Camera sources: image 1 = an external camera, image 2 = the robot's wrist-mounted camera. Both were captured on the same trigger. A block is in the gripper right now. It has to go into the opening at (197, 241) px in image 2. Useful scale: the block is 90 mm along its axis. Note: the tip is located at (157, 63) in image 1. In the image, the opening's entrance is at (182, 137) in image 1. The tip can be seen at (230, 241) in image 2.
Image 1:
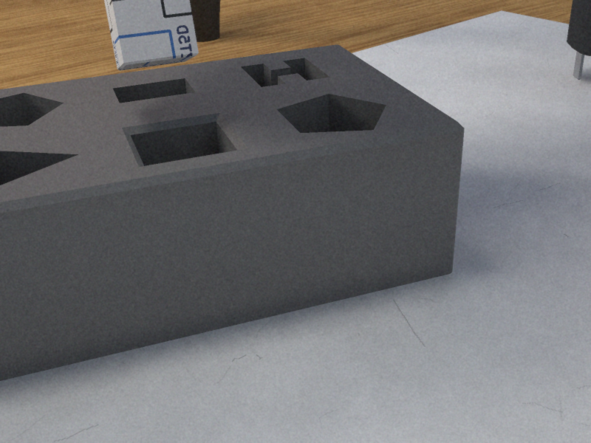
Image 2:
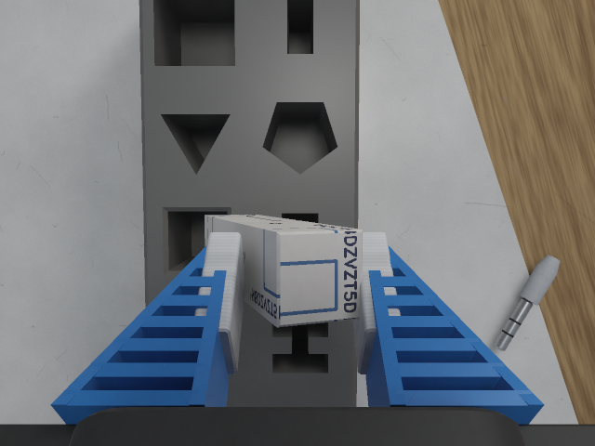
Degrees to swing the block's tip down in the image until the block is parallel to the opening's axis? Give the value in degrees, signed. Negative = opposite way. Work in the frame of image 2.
0
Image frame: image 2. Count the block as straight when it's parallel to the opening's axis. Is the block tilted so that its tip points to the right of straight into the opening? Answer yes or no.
no
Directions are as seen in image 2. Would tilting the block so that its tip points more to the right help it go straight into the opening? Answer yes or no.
yes
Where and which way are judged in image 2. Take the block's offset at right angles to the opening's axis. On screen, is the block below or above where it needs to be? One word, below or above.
above
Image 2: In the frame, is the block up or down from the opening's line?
It's up from the line in the frame.
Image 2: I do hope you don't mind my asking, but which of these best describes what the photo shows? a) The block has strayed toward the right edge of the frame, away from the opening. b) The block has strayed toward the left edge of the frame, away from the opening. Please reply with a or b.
a
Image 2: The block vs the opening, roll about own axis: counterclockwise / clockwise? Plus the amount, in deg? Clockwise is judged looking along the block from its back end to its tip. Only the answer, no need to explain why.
0°
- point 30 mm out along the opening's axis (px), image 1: (170, 31)
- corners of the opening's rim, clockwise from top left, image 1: (129, 129), (215, 115), (239, 147), (144, 162)
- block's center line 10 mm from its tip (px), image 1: (150, 27)
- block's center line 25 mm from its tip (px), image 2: (247, 247)
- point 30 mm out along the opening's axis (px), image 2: (180, 250)
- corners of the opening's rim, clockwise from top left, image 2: (166, 211), (226, 211), (227, 271), (167, 271)
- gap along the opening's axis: 17 mm
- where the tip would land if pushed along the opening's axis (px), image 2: (236, 237)
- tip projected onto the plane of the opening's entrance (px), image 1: (163, 118)
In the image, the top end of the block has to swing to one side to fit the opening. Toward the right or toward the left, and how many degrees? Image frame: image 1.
Toward the right, 4°
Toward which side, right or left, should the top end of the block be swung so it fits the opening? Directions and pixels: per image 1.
right
